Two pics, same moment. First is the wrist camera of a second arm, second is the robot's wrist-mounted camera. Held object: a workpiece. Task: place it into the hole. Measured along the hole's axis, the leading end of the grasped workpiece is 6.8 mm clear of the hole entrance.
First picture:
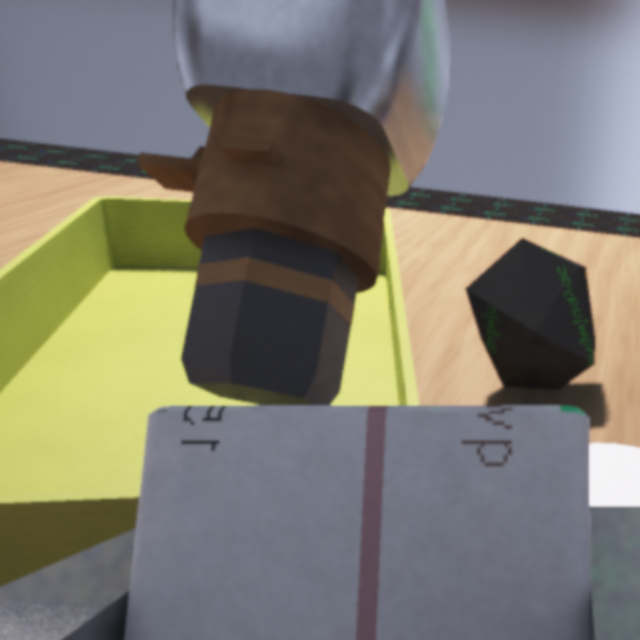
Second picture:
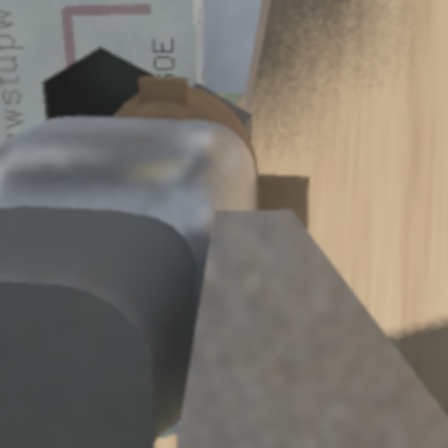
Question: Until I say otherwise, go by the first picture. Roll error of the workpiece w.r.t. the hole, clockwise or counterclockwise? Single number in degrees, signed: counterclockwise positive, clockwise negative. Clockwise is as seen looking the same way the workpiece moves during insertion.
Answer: -1
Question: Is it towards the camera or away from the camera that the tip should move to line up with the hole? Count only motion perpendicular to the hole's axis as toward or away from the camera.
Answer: Towards
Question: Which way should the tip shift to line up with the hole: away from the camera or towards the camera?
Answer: Towards
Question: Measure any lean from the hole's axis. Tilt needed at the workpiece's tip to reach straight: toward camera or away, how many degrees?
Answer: Toward, 6°
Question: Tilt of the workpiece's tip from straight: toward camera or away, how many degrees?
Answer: Away, 6°
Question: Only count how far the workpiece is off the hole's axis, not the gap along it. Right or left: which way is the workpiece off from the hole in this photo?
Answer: It's off to the left.
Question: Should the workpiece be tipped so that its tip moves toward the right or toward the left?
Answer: Its tip should move toward the right.
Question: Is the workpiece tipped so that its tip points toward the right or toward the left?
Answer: Its tip points toward the left.
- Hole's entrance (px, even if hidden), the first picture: [387, 458]
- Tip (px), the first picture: [260, 397]
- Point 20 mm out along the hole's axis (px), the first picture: [395, 277]
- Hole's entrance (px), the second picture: [105, 114]
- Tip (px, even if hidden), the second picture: [202, 136]
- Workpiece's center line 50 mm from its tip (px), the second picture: [93, 301]
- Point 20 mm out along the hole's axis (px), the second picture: [80, 167]
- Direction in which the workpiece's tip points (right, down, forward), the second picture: [0.14, -0.29, 0.95]
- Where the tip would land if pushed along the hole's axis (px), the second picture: [205, 120]
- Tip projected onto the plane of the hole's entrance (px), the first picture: [255, 460]
